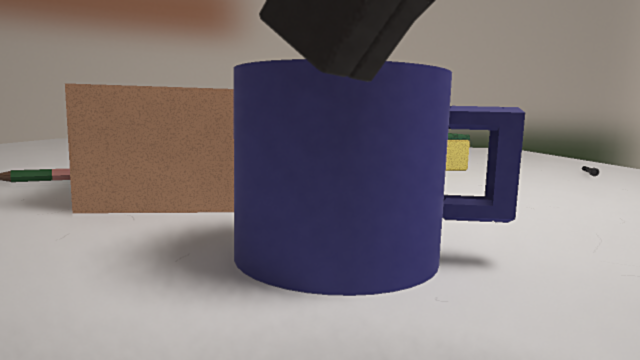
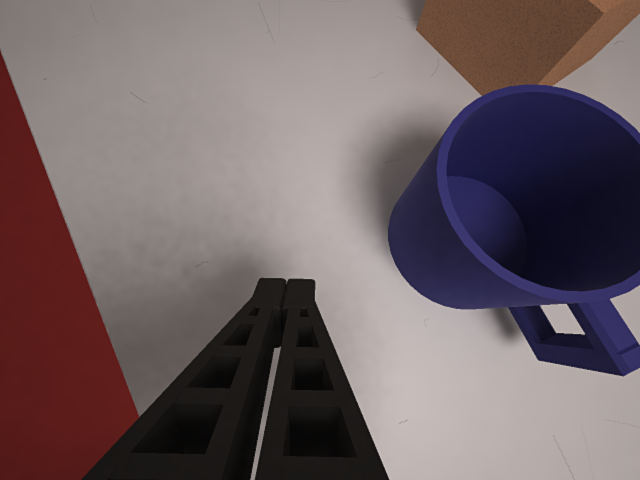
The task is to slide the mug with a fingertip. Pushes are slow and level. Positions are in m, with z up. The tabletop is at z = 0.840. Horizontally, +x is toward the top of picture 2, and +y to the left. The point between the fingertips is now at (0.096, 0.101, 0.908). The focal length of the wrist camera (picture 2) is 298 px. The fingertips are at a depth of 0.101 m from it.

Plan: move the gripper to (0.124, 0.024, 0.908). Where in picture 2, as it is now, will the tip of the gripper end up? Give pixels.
(497, 220)

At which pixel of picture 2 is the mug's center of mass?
(492, 231)

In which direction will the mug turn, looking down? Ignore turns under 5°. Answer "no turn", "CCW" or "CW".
no turn

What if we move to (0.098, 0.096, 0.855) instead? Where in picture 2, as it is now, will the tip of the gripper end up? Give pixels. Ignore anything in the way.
(306, 301)

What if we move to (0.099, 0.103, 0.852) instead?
(293, 300)
